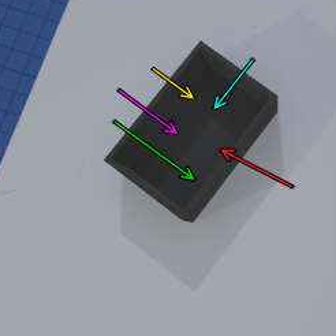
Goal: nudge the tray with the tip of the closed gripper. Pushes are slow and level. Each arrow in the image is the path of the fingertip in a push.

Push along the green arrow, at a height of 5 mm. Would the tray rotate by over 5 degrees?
Yes
